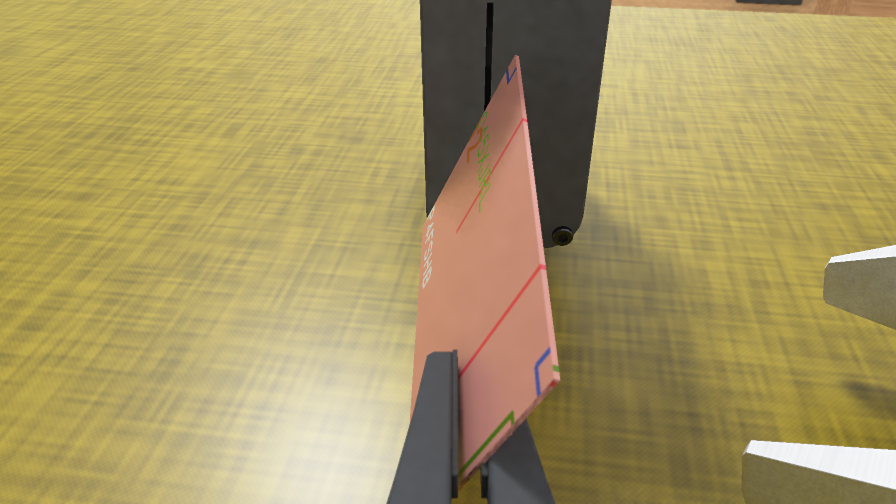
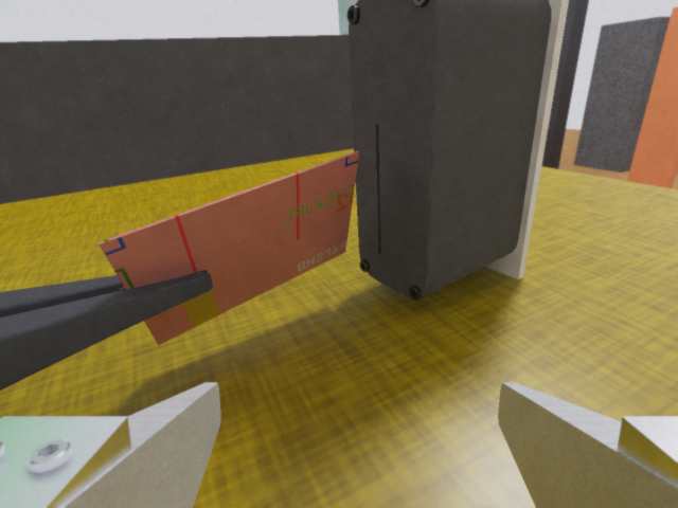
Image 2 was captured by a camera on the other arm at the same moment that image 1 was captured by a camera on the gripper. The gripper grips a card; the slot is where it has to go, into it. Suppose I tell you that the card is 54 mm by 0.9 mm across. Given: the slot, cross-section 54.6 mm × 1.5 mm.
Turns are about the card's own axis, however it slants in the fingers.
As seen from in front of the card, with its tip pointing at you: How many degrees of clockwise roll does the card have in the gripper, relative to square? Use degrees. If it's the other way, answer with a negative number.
-24
